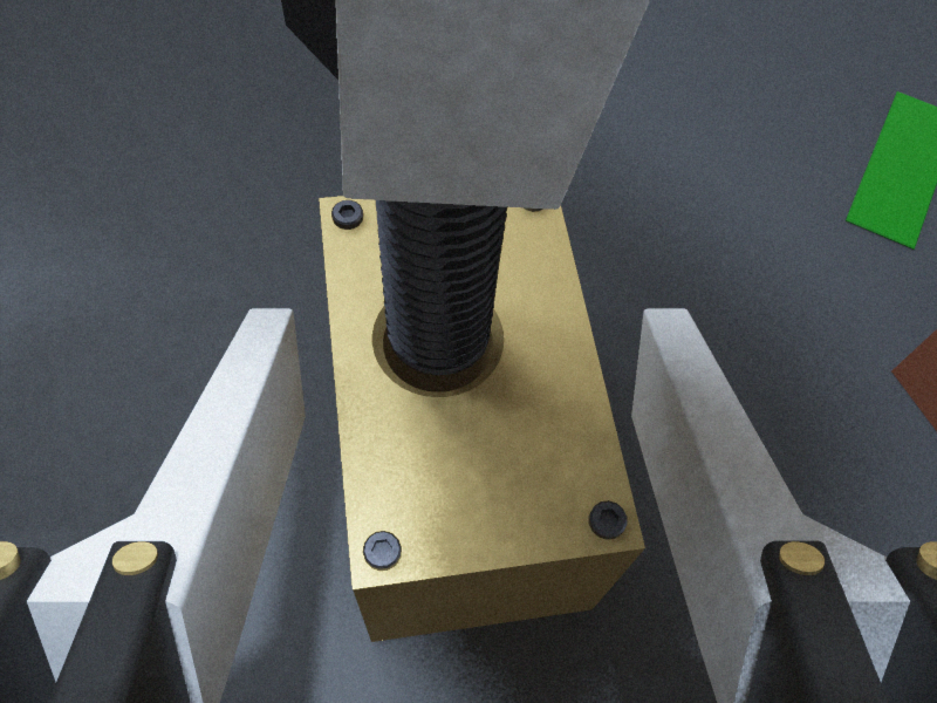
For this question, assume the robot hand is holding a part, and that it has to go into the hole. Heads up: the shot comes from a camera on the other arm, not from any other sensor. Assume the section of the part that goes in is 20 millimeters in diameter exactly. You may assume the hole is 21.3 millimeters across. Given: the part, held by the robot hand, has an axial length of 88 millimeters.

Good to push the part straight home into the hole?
Yes. It's lined up and straight, so guide it straight in.
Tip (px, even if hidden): x=438, y=331
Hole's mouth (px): x=438, y=337
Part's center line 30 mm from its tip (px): x=441, y=239
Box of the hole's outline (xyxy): [382, 290, 493, 387]
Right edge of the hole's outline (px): x=493, y=338
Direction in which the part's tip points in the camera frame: [-0.04, 0.46, 0.88]
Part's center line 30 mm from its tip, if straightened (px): x=441, y=238
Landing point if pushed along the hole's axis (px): x=438, y=336
